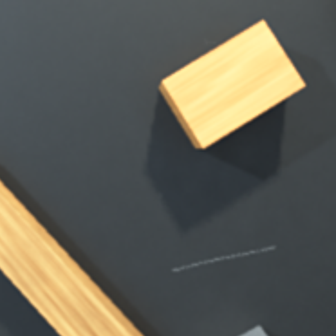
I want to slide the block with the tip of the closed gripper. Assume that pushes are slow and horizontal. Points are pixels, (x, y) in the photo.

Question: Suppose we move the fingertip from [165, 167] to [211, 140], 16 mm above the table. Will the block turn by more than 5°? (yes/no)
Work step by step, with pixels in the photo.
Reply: In the photo, it goes mostly right.
The center of mass is at [228, 86].
The push's line passes below the center of mass.
Pushing right, below the center of mass, turns it counterclockwise.
Answer: yes
